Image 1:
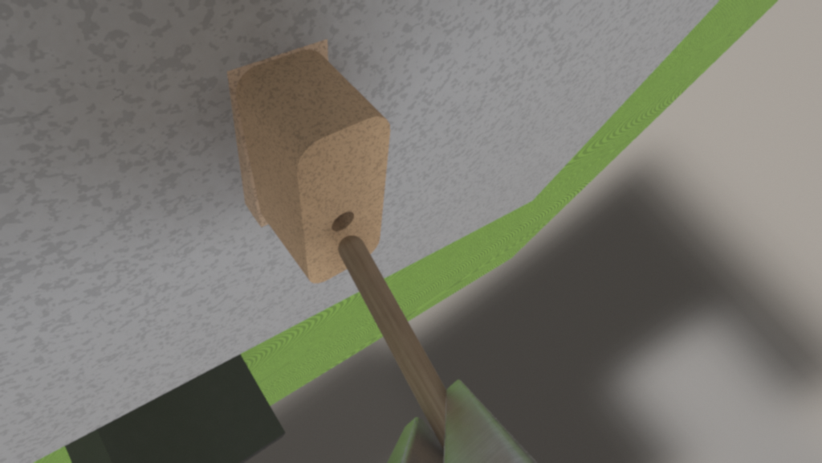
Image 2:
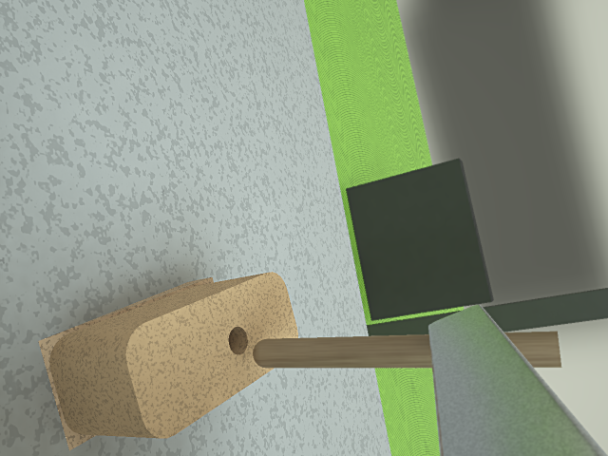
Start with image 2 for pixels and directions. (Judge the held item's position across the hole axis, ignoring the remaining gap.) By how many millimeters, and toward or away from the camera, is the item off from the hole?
1.1 mm toward the camera.
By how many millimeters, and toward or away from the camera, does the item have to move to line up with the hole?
1.1 mm away from the camera.
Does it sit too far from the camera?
No.
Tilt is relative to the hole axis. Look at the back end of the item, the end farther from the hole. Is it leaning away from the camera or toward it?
Away
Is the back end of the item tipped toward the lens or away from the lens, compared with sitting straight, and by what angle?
Away from the lens, 11°
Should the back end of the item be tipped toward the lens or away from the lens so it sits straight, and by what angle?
Toward the lens, 11°
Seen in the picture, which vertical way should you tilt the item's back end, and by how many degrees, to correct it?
Up, 3°
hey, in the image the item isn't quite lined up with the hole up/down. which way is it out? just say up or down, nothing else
down
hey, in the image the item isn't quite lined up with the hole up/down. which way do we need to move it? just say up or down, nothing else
up
